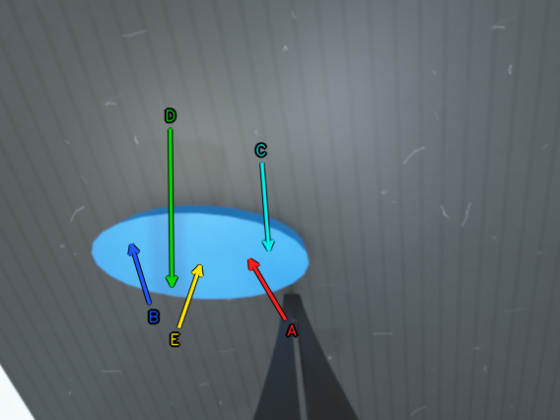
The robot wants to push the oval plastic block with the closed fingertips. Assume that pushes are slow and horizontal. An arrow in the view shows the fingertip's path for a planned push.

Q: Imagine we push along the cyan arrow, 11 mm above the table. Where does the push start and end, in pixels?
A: From (262, 163) to (268, 249)

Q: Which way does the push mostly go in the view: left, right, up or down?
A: down

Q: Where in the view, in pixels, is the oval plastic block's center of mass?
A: (204, 252)

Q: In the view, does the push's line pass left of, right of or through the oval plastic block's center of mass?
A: Right of it

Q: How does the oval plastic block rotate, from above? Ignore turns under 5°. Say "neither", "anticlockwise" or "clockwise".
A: clockwise
